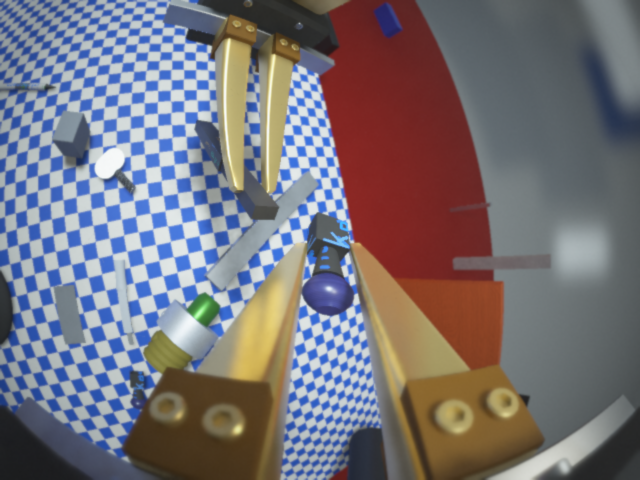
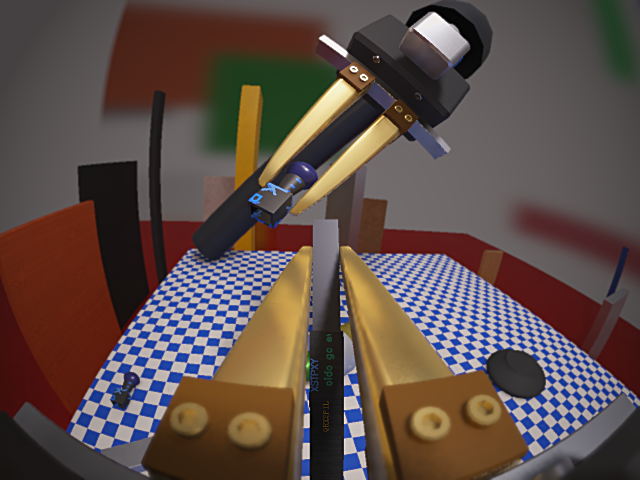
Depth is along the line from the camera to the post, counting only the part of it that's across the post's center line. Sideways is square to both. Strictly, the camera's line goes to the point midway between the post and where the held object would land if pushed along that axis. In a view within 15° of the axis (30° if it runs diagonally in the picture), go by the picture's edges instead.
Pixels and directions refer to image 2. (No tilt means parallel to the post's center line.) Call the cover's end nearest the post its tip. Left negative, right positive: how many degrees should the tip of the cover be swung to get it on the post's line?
31°
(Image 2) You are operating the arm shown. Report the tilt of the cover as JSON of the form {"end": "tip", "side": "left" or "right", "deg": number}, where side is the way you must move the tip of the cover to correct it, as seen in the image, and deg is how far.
{"end": "tip", "side": "right", "deg": 31}
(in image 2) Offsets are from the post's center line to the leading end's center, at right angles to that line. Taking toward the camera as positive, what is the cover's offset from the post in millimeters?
-5.3 mm
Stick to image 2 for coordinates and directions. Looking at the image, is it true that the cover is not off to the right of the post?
Yes
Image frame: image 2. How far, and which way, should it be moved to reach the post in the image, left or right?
31.0 mm right
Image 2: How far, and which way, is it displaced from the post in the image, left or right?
31.0 mm left
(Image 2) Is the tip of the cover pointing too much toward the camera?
Yes
